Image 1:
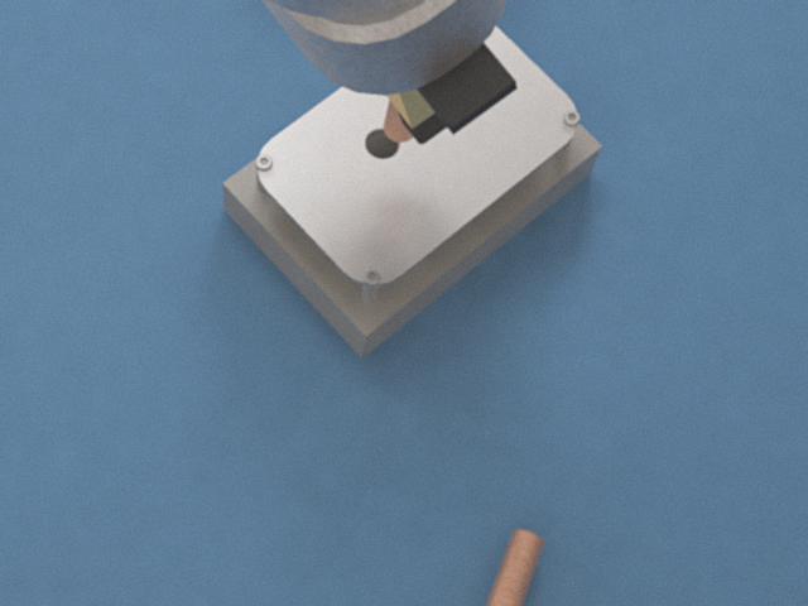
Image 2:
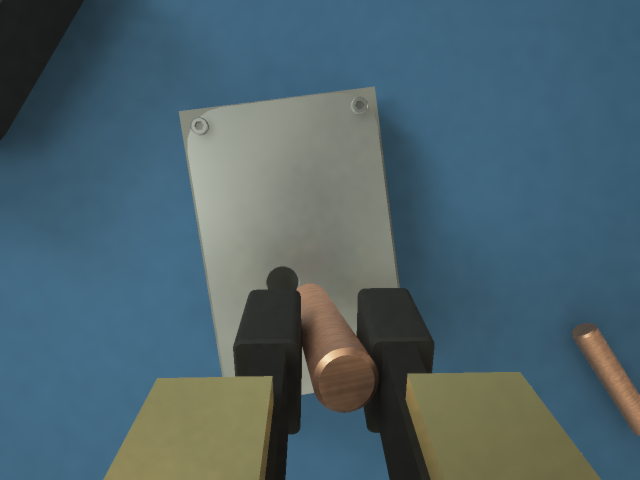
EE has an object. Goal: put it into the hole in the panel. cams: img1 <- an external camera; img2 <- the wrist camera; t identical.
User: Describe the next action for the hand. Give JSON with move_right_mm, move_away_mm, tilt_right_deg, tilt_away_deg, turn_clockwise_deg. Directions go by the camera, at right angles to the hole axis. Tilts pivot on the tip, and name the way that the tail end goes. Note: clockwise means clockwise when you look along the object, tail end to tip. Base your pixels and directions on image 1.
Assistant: {"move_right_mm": -4.9, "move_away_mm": 7.0, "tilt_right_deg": -2, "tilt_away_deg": 3, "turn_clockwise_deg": 0}
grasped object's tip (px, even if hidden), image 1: (399, 128)
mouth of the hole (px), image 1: (382, 143)
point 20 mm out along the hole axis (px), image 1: (386, 114)
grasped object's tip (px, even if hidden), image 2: (309, 301)
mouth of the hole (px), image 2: (282, 282)
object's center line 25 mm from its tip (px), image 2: (321, 325)
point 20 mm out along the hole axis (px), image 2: (280, 294)
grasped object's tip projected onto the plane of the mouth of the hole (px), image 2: (307, 285)
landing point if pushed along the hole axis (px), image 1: (393, 164)

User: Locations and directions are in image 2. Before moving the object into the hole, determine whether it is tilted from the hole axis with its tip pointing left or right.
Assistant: left

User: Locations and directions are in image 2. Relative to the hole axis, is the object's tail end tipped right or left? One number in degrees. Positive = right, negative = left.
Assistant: 4
